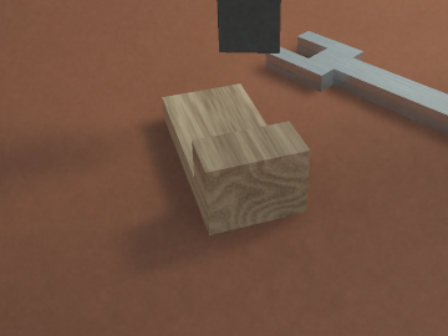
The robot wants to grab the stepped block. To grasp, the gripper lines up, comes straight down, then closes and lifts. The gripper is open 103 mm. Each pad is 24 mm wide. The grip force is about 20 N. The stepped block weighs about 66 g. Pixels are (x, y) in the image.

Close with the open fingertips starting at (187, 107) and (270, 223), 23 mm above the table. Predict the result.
It's held firmly, and lifts cleanly.
